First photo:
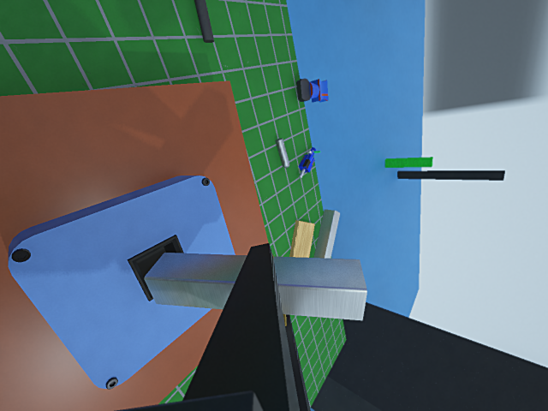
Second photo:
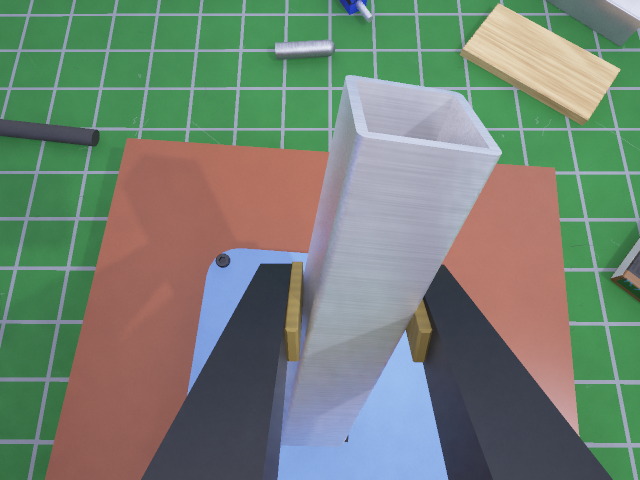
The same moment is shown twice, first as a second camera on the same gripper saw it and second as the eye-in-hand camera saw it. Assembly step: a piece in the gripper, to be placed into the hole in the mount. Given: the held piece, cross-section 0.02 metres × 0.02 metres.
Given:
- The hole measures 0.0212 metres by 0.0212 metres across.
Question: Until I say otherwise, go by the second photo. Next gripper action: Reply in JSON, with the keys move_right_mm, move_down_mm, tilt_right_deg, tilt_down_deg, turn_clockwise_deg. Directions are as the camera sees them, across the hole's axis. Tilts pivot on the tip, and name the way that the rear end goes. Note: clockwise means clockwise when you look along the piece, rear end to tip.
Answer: {"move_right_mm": -0.5, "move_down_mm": -5.1, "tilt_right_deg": -10, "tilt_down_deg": 30, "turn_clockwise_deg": 4}
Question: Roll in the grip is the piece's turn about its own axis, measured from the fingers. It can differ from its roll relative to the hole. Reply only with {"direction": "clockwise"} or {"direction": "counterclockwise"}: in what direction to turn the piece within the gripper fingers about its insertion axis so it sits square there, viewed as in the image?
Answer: {"direction": "clockwise"}
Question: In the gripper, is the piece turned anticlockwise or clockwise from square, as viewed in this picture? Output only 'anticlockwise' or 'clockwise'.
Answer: anticlockwise
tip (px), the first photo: (161, 277)
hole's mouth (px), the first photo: (163, 267)
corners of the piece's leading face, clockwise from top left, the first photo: (165, 251), (175, 277), (156, 305), (143, 277)
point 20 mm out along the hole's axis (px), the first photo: (180, 277)
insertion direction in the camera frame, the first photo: [-0.74, -0.11, 0.66]
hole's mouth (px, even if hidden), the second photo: (309, 393)
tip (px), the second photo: (310, 413)
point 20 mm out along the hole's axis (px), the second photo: (307, 400)
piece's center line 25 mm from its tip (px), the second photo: (324, 374)
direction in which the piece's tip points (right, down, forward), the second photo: [-0.17, 0.72, 0.67]
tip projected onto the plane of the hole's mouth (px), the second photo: (311, 410)
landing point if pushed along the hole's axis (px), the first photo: (155, 273)
